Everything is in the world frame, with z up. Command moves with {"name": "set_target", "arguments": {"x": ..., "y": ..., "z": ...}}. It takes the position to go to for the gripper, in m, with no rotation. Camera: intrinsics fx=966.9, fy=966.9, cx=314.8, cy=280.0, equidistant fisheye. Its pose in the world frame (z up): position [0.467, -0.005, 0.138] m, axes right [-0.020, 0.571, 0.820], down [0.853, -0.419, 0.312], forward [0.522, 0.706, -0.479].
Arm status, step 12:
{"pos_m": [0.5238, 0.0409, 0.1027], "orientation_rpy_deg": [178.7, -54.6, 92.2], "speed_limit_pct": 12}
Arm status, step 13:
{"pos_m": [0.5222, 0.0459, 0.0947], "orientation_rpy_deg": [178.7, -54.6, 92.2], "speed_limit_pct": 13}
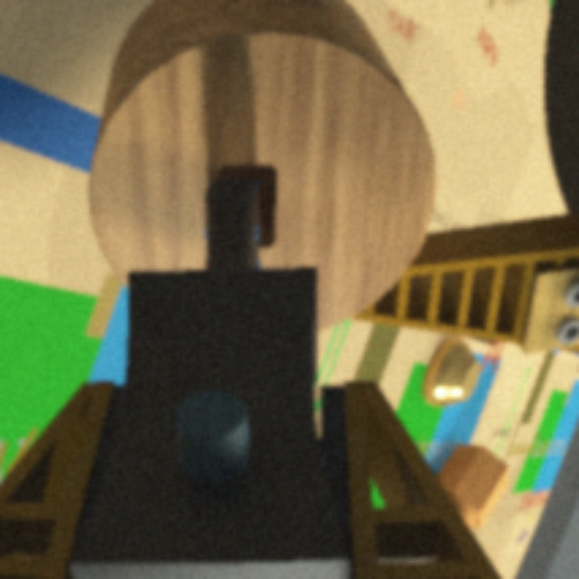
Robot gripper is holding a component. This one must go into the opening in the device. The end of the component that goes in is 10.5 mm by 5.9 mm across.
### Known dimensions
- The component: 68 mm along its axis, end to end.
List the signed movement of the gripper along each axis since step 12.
[-0.0016, 0.0050, -0.0080]
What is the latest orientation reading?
[178.7, -54.6, 92.2]
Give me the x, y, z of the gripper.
[0.5222, 0.0459, 0.0947]
